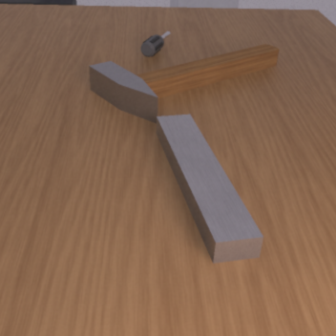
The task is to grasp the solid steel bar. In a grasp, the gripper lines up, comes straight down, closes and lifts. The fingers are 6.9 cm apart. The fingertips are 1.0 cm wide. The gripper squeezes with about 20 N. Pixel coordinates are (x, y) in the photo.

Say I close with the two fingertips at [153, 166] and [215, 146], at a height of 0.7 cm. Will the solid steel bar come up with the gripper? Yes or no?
No
